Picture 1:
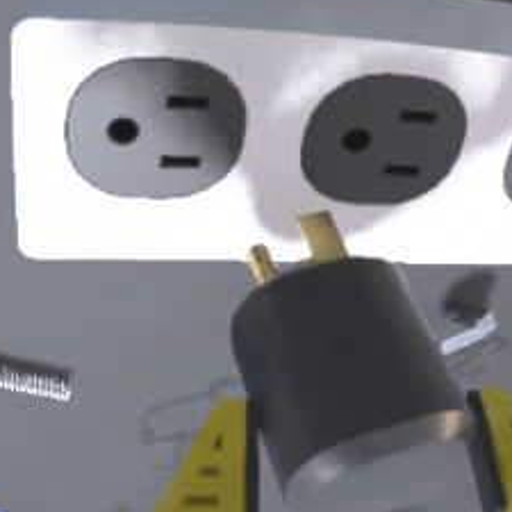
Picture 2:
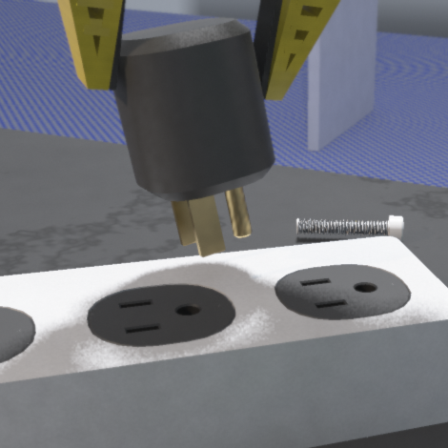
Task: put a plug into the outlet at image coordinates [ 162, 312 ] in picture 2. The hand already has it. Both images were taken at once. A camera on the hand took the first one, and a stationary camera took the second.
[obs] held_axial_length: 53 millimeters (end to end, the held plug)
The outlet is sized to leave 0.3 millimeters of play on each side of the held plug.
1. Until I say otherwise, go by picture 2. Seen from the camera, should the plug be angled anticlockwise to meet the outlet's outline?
No

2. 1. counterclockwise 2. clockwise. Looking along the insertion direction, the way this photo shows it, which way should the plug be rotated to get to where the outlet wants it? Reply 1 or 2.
2

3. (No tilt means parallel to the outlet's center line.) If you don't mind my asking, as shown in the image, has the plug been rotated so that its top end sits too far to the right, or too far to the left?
Its top end sits 9.9° too far to the left.

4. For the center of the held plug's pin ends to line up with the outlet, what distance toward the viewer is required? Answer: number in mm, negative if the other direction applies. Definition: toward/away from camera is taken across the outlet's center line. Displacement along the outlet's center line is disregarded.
21.2

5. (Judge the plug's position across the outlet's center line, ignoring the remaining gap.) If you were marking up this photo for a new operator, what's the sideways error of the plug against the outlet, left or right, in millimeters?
Right, 14.8 mm

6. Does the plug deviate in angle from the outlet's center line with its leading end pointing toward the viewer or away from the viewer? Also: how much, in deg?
4.5° toward

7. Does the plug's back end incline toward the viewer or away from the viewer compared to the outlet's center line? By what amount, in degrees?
4.5° away
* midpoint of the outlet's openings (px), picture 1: [385, 143]
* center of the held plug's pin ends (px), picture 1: [285, 243]
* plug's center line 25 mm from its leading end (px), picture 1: [329, 346]
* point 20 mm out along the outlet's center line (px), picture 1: [415, 207]
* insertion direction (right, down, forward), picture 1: [-0.17, -0.69, 0.71]
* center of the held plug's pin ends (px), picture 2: [222, 241]
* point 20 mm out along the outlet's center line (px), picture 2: [157, 232]
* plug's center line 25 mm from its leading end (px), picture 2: [200, 145]
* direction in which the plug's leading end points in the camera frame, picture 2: [0.14, 0.92, 0.36]
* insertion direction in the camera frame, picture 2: [-0.04, 0.92, 0.40]
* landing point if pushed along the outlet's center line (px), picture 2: [223, 271]
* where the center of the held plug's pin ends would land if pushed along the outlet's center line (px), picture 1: [278, 216]
